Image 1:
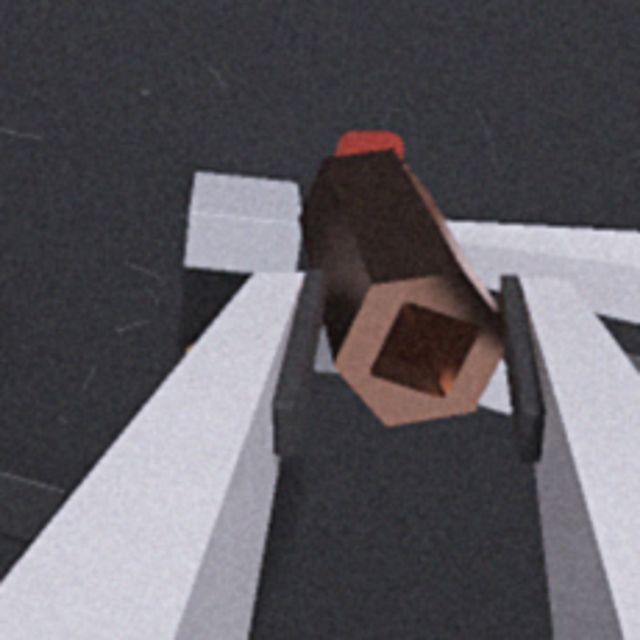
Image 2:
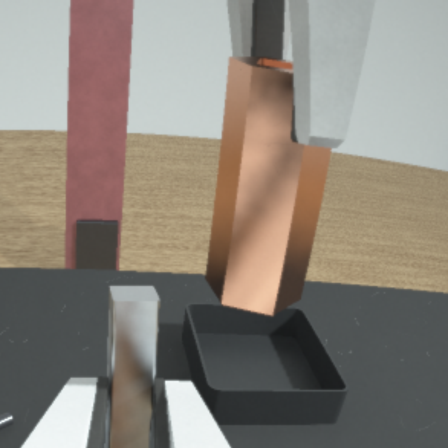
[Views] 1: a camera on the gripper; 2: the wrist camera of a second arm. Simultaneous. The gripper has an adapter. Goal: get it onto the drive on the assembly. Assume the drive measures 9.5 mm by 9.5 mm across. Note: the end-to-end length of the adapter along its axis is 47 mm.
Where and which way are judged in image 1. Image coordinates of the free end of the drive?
[343, 346]

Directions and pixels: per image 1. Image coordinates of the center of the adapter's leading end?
[364, 207]

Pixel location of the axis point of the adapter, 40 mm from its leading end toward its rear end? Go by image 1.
[414, 325]

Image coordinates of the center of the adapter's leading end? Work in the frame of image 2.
[252, 290]

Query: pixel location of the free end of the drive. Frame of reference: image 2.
[134, 292]

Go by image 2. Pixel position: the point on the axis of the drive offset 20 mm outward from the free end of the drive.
[137, 197]

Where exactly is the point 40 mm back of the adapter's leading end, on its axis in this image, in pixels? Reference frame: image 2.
[281, 100]

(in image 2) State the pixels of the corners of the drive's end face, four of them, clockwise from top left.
[109, 285], [153, 285], [160, 300], [113, 300]

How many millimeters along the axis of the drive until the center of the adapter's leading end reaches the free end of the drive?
2.0 mm

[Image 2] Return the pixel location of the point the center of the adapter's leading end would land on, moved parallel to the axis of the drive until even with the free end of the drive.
[251, 299]

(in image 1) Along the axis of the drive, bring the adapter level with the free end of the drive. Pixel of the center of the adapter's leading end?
[365, 203]

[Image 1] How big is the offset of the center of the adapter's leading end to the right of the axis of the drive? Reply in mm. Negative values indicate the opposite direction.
+0.1

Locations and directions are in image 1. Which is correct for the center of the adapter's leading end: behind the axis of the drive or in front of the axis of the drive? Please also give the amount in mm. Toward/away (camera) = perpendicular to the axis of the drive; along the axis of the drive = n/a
in front, 24.6 mm

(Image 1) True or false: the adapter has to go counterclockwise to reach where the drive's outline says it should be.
True.

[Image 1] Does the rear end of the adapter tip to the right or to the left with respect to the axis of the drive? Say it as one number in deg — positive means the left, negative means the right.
-11

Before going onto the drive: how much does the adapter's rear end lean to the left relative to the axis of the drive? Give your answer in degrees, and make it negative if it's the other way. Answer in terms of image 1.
-11
